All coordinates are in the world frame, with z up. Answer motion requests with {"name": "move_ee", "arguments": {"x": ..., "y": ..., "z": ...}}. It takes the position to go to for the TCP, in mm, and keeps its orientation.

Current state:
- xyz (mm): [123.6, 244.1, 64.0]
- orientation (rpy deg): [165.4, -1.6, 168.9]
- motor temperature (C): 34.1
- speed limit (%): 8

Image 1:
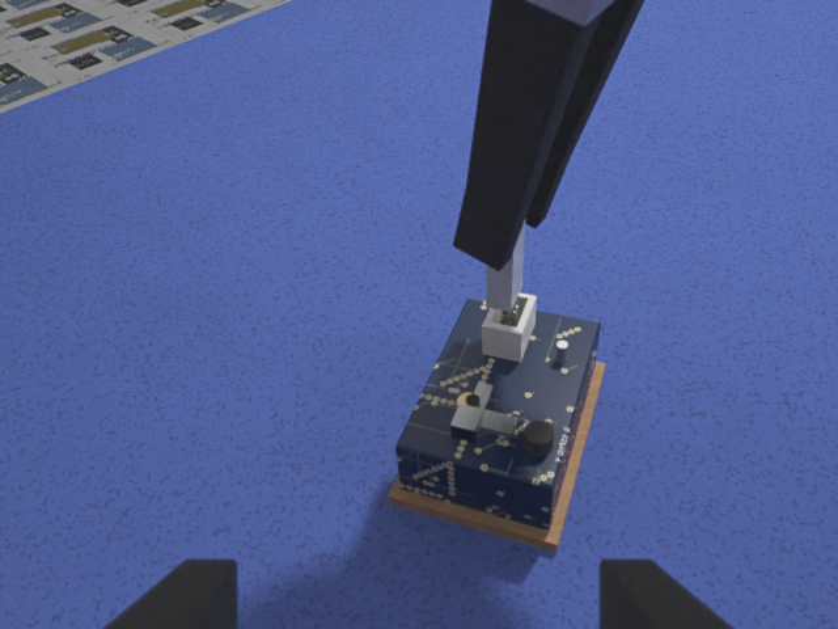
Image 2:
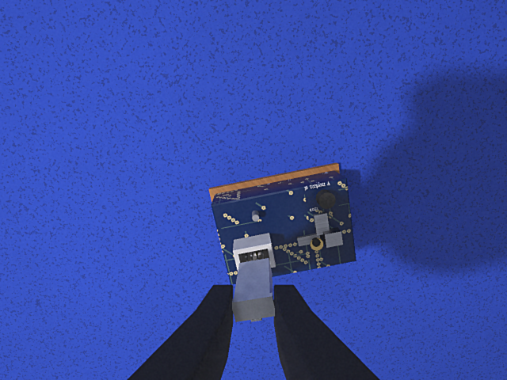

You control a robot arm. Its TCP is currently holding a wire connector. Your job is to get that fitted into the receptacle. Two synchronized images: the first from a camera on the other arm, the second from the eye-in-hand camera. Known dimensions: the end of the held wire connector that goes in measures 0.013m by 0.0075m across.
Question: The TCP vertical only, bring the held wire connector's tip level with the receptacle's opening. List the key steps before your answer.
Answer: Now at [123.6, 244.1, 64.0]
Move by [0.0, 0.0, -4.5]
x: 123.6 + 0.0 = 123.6
y: 244.1 + 0.0 = 244.1
z: 64.0 - 4.5 = 59.5
So: {"name": "move_ee", "arguments": {"x": 123.6, "y": 244.1, "z": 59.5}}
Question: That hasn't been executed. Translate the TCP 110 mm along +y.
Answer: {"name": "move_ee", "arguments": {"x": 123.6, "y": 354.1, "z": 64.0}}
